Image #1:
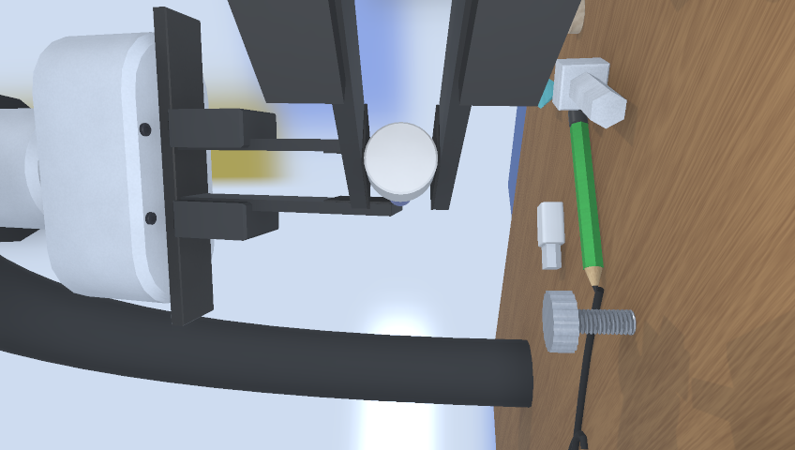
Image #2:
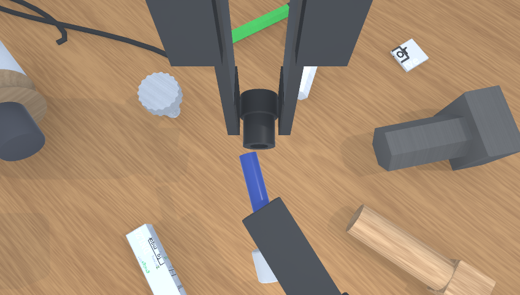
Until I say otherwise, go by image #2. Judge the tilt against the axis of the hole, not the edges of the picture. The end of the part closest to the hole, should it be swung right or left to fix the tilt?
It should be swung right.
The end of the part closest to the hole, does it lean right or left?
It leans left.
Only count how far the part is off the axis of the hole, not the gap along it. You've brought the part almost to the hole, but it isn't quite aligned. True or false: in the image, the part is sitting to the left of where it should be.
True
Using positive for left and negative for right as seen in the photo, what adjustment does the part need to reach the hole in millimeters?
-5.1 mm
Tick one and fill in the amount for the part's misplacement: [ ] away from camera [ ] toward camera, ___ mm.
Away from camera, 2.5 mm
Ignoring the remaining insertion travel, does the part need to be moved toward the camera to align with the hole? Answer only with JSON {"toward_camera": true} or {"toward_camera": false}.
{"toward_camera": true}
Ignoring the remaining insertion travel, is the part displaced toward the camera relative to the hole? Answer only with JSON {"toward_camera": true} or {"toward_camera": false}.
{"toward_camera": false}
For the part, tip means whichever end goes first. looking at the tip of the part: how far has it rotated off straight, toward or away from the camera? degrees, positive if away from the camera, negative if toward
-2.2°
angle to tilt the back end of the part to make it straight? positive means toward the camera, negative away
+2.2°
